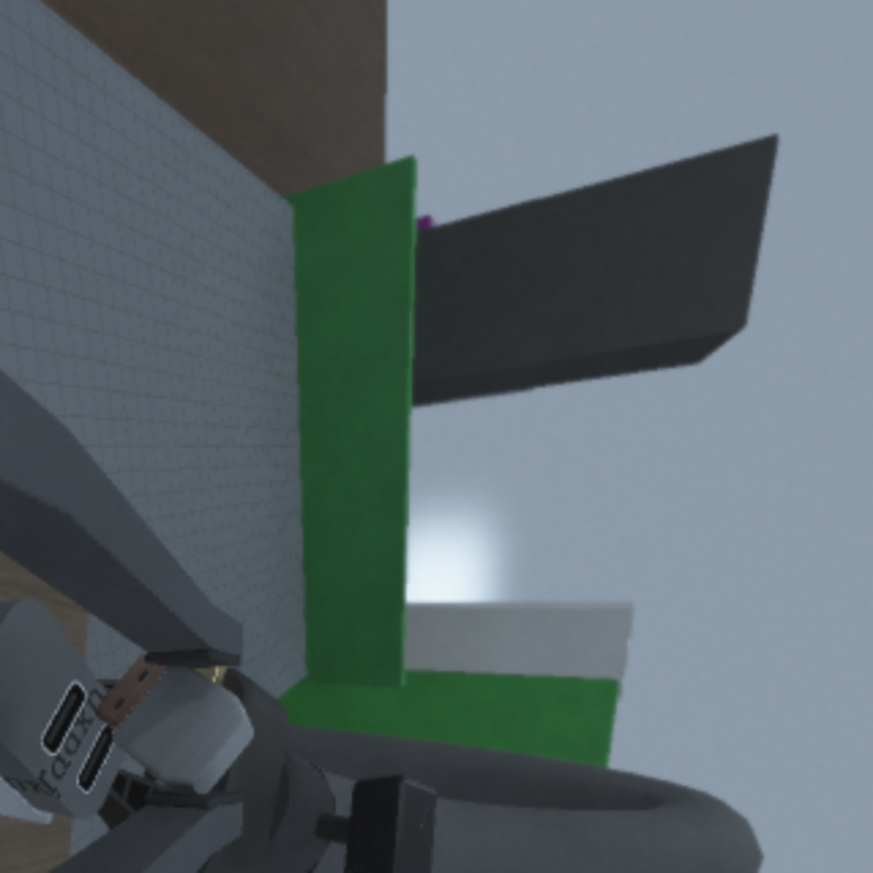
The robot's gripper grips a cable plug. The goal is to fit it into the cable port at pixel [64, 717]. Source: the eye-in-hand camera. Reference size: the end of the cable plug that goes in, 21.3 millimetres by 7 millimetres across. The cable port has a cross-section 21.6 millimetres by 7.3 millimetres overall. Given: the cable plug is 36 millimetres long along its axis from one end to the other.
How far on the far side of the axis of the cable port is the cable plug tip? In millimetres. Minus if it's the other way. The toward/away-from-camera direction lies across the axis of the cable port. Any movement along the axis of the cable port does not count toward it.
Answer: -1
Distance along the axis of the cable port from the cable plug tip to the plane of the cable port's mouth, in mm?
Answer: 20 mm
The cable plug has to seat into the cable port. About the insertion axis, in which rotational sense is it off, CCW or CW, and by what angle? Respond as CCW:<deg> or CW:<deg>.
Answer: CCW:10
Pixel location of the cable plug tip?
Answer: [124, 686]
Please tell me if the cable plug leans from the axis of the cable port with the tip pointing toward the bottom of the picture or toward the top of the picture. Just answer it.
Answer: up
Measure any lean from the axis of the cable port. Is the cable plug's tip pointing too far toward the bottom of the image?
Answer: No
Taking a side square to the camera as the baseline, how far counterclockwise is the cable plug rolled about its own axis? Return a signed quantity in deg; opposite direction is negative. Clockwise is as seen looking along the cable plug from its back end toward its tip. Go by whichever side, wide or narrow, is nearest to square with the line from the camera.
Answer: -7
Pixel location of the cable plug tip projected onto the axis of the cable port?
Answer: [123, 724]
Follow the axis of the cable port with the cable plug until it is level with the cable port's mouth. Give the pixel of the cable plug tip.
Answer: [64, 682]
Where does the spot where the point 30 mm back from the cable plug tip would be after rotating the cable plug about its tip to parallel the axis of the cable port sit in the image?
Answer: [226, 694]
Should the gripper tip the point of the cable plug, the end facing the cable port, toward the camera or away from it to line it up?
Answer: Toward the camera
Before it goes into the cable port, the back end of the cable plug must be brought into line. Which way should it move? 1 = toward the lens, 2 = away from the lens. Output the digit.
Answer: 2
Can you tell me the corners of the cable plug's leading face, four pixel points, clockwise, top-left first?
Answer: [144, 649], [155, 662], [103, 723], [91, 711]
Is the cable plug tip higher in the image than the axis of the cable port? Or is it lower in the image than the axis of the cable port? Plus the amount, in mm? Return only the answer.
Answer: higher, 10 mm
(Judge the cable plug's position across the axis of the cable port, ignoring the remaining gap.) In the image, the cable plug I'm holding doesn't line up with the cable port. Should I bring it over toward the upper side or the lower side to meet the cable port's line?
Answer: lower
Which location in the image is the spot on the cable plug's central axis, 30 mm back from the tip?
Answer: [205, 745]
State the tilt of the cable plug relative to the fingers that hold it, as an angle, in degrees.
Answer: 82°
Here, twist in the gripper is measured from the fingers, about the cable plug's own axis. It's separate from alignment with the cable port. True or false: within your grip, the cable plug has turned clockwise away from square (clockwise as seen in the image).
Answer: True
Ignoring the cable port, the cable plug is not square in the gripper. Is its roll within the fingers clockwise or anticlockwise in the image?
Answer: Clockwise
